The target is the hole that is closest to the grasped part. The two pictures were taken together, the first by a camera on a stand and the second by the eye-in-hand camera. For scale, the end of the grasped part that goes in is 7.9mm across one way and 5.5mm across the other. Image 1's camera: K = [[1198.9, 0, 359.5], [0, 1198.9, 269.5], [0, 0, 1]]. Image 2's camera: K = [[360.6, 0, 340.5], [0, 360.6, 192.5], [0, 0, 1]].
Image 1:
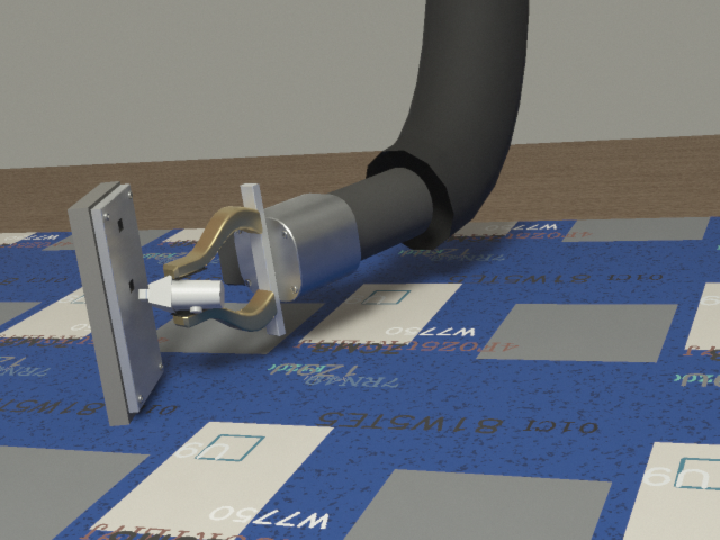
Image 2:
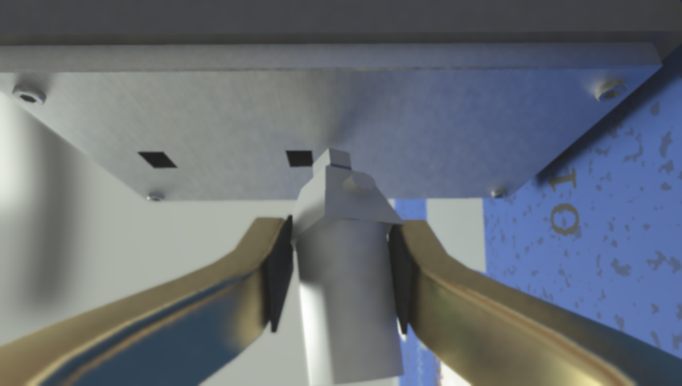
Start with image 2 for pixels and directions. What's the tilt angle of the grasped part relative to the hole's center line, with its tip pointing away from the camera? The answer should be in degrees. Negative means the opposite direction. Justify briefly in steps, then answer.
Tip at (330, 158)
30 mm back along its center line: (345, 286)
If it were straight, that would be at (330, 288)
The difference has a component of 1.2 px closer to the camera
At about 0.79 px/mm, that's 1.2 / 0.79 = 1.5 mm
Its back end leans asin(1.5 / 30) = 3° that way, so its tip points farther from the camera
So: 3
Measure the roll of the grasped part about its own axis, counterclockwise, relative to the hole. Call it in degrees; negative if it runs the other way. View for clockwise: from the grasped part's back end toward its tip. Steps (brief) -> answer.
Across its tip, its midline runs from (320, 155) to (340, 160)
Matched to the hole, that would run from (318, 159) to (342, 157)
So it's rolled about 31° clockwise
So: -31
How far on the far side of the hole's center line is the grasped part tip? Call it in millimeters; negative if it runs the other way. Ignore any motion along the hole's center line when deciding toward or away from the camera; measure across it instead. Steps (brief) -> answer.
Image 2: tip at (330, 158), hole at (300, 159)
Image 1: tip at (140, 295), hole at (131, 285)
Let g be the gap along the axis, d the offset away from image 2's camera, and s the offset to the right in image 2
s ≈ 7.3 mm
In image 2 it looks -0.5 mm out along the axis: 0.88 g + 0.47 d - 0.02 s = -0.5
In image 1 it looks 4.2 mm out along the axis: 0.96 g - 0.28 d + 0.06 s = 4.2
Solving: g = 2.4 mm, d = -5.2 mm
So: -5.2
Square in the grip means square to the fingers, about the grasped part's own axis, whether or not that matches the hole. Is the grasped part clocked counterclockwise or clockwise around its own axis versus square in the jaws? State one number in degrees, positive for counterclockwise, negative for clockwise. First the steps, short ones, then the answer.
Across its tip, its midline runs from (320, 155) to (340, 160)
Square in the fingers, that would run from (318, 159) to (342, 157)
So it's rolled about 31° clockwise
So: -31
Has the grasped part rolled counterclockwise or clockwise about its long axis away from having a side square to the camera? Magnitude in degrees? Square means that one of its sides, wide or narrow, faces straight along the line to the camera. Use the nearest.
Clockwise, 33°
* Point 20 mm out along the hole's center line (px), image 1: (166, 282)
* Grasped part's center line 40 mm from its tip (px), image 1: (210, 294)
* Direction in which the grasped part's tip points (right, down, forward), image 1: [-1.00, 0.01, 0.04]
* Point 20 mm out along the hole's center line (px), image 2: (297, 236)
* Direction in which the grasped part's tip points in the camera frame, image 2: [-0.11, -0.90, 0.42]
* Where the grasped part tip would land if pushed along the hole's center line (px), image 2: (330, 149)
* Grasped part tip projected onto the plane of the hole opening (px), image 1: (136, 295)
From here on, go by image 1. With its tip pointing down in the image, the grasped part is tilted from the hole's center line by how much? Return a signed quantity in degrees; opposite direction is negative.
-5
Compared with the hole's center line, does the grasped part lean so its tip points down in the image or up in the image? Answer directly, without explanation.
Up
